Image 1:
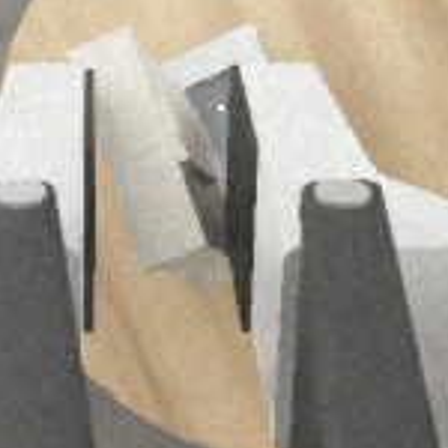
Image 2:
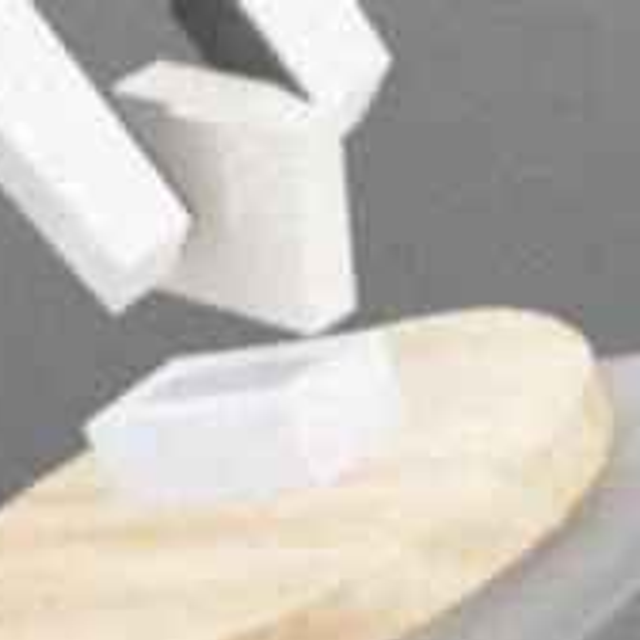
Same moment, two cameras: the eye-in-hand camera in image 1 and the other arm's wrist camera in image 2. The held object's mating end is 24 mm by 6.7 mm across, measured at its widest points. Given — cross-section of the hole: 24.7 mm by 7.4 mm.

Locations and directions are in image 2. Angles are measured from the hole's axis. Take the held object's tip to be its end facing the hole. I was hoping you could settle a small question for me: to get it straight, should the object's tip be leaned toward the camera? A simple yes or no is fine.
Yes

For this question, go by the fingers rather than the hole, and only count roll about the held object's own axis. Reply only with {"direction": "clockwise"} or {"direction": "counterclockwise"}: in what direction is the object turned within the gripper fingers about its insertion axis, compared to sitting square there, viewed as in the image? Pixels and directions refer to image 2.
{"direction": "counterclockwise"}

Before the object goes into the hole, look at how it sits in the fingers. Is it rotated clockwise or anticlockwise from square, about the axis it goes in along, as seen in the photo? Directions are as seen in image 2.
It's rotated anticlockwise from square.

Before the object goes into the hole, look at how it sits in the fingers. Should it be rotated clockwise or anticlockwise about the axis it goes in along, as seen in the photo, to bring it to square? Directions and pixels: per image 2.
It should be rotated clockwise.

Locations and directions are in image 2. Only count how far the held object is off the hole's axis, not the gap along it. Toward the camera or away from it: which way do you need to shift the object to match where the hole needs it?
Toward

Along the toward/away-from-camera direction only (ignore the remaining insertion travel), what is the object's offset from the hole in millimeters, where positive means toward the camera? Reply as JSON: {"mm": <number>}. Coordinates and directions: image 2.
{"mm": -4}

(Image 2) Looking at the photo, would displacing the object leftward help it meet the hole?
Yes

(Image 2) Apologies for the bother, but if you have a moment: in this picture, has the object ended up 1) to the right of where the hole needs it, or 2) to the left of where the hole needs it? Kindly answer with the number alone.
1

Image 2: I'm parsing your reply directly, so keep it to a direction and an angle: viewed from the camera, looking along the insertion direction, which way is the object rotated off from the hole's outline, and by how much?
clockwise 2°

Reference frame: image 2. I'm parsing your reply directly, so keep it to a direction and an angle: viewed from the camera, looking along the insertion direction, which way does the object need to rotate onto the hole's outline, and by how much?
counterclockwise 2°

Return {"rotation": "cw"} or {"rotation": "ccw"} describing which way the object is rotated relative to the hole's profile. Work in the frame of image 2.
{"rotation": "cw"}

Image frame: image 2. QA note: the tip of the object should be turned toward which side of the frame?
Right

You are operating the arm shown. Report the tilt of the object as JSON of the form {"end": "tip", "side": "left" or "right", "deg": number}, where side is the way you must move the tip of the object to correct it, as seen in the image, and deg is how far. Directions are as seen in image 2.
{"end": "tip", "side": "right", "deg": 14}

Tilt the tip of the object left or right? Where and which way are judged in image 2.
Right
